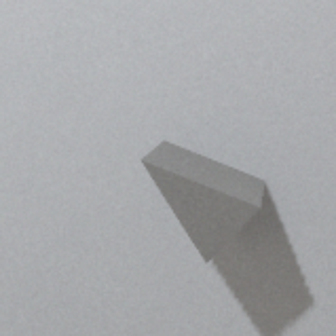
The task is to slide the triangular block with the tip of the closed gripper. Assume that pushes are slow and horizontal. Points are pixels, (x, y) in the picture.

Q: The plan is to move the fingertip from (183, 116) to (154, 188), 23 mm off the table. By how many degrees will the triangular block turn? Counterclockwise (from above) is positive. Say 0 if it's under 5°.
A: 50
